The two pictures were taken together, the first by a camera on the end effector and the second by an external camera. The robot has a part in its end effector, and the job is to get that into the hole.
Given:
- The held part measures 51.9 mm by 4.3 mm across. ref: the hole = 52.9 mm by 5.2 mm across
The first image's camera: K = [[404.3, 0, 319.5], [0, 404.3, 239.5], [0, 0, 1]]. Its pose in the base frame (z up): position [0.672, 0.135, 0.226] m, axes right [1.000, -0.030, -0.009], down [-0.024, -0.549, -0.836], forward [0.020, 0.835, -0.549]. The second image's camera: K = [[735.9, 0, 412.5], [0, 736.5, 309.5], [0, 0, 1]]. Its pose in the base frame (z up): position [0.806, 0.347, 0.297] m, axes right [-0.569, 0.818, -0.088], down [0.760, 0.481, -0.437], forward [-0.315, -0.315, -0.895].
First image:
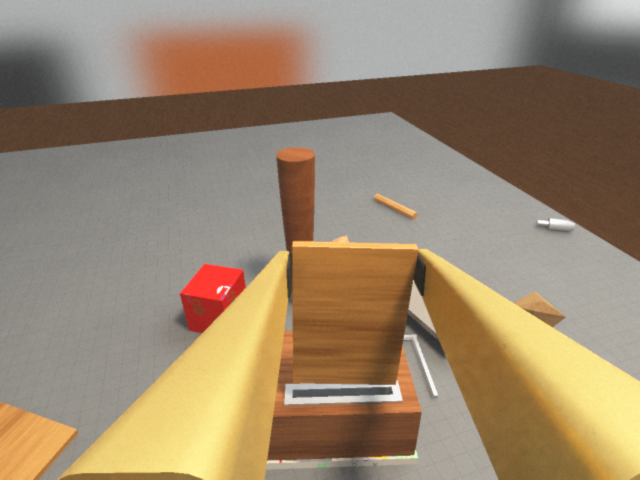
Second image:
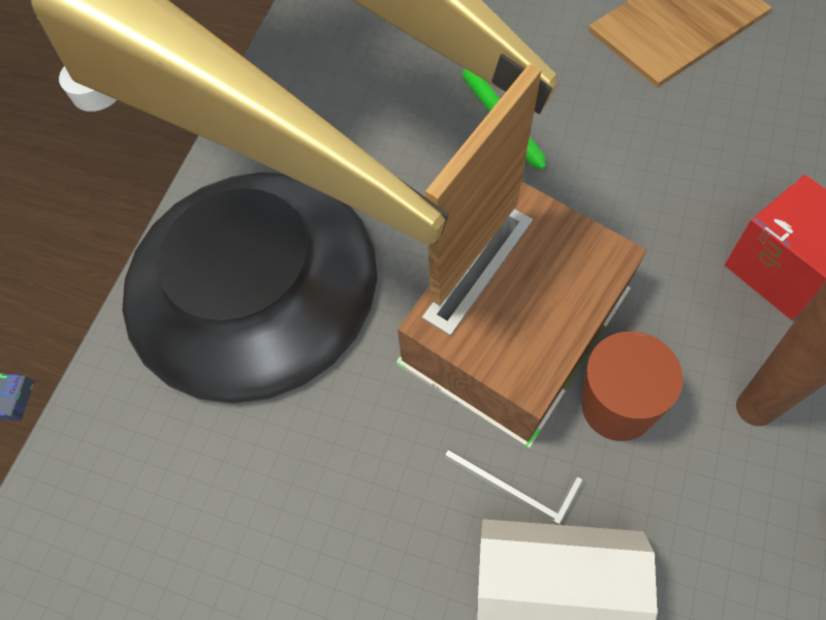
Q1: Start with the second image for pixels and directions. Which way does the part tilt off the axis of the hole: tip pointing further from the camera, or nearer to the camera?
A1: Further
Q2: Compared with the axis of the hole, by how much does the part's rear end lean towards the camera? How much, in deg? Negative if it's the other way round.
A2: +2
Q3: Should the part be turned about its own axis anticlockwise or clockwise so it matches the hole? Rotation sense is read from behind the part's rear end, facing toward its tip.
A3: Anticlockwise
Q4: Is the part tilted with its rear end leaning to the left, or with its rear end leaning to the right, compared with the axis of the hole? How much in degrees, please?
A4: 0°
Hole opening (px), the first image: x=342, y=392
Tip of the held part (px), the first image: x=344, y=381
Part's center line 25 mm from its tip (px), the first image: x=347, y=344
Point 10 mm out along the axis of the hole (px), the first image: x=342, y=378
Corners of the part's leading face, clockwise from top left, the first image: x=293, y=377, x=394, y=378, x=395, y=385, x=293, y=383
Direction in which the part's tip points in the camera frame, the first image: [-0.03, 0.88, 0.48]
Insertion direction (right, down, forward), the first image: [0.01, 0.87, 0.49]
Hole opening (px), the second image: x=479, y=266
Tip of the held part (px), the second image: x=474, y=252
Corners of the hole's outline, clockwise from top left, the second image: x=508, y=215, x=519, y=221, x=447, y=321, x=436, y=314
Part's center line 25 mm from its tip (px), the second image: x=477, y=220
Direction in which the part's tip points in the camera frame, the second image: [0.04, 0.36, 0.93]
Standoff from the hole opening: 11 mm
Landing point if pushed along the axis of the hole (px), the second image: x=473, y=264
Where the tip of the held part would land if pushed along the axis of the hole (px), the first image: x=343, y=395
